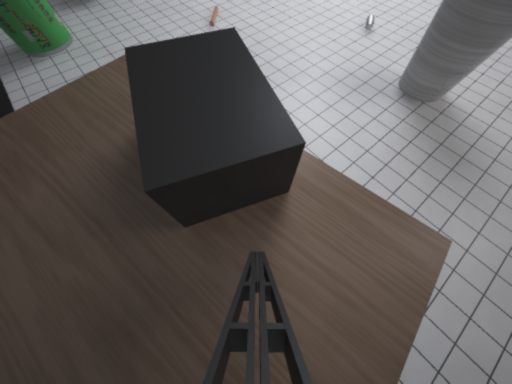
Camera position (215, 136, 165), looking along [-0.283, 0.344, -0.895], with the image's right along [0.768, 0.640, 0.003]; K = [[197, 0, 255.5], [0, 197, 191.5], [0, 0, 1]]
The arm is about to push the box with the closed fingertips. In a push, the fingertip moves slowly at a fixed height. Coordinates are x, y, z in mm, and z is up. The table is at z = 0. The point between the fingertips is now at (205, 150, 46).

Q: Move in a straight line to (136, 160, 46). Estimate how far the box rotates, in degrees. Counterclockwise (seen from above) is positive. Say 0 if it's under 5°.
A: -8

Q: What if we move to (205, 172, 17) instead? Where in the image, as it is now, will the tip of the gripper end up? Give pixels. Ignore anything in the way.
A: (275, 239)

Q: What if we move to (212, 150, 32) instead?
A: (265, 267)
